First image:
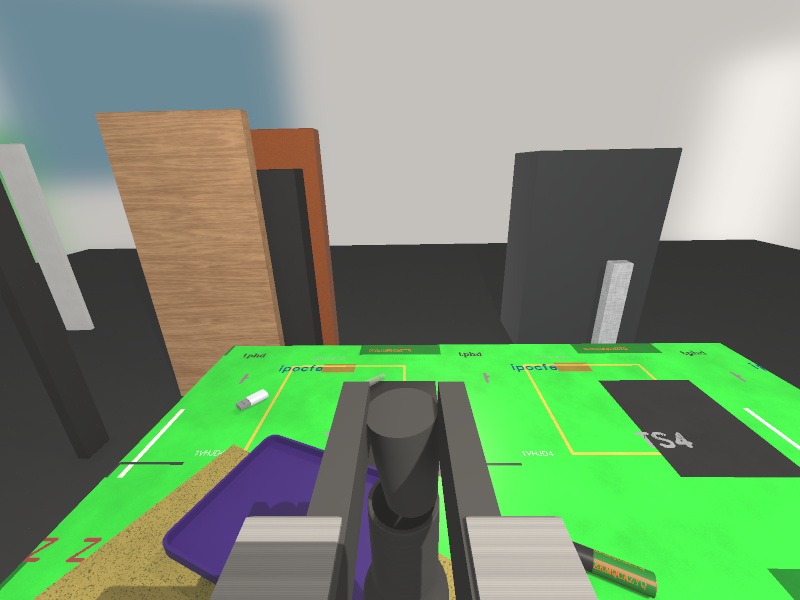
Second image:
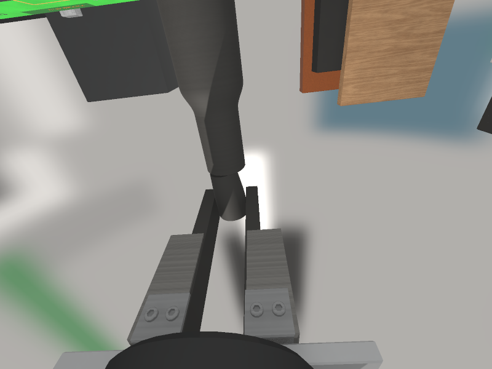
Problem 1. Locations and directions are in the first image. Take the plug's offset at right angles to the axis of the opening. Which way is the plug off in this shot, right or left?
It's off to the right.
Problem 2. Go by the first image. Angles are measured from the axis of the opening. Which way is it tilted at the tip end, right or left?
right
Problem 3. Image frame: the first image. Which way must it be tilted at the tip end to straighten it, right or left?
left
